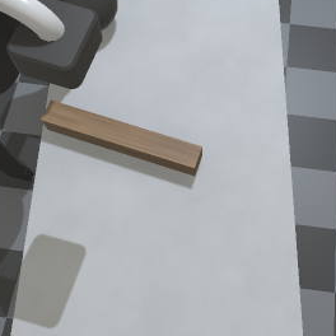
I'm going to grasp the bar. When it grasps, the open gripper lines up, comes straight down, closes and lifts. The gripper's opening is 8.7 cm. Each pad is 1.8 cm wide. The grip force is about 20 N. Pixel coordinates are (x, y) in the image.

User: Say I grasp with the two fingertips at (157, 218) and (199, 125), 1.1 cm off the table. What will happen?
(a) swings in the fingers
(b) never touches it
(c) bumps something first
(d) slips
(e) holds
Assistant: e
